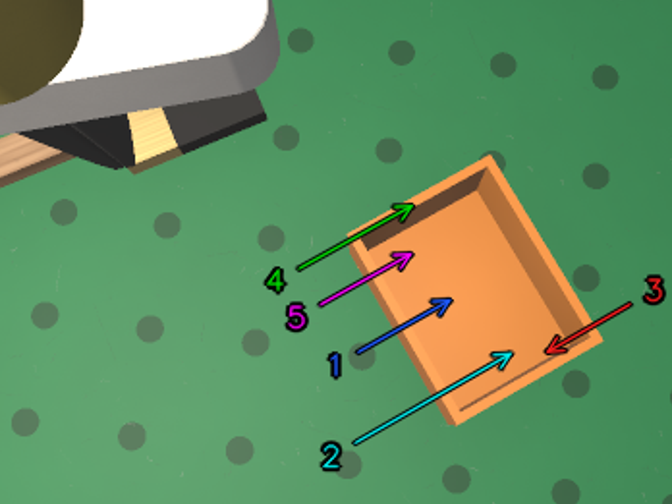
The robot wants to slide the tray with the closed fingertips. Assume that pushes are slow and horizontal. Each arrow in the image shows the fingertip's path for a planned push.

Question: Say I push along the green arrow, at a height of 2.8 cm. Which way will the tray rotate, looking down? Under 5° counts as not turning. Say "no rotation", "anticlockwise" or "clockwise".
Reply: clockwise
